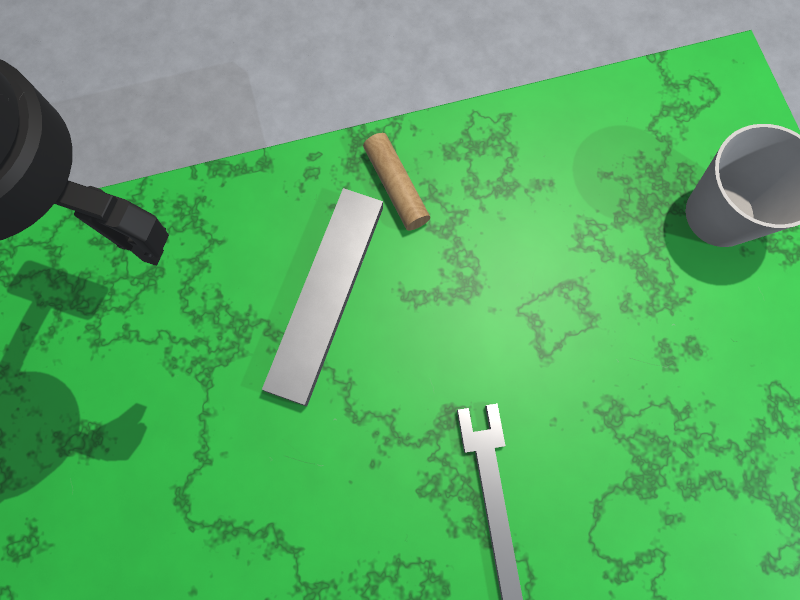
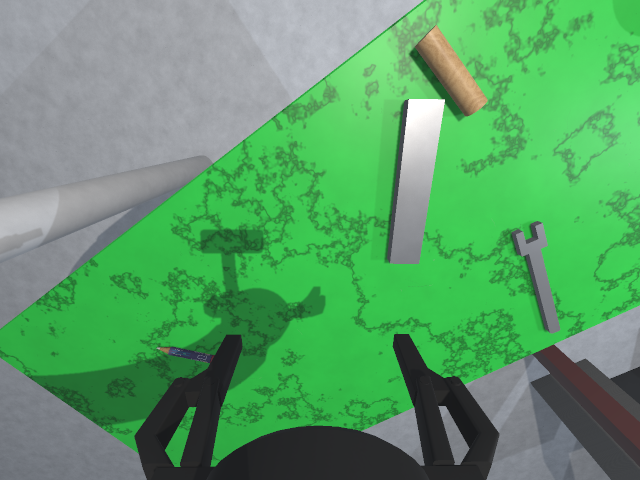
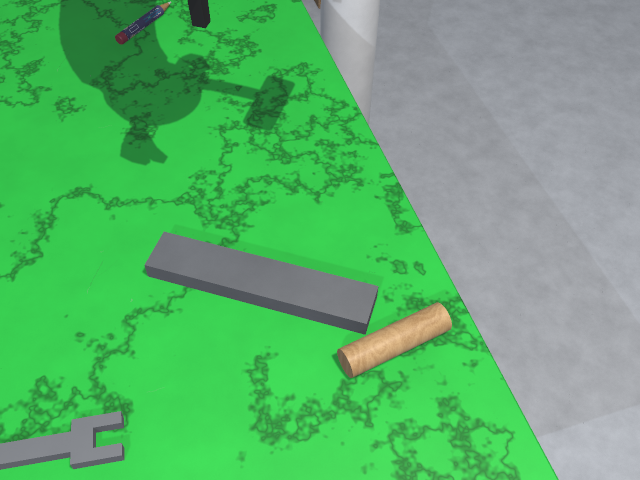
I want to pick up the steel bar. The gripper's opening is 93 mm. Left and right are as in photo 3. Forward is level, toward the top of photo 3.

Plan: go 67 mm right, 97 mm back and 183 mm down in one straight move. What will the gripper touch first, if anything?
Nothing
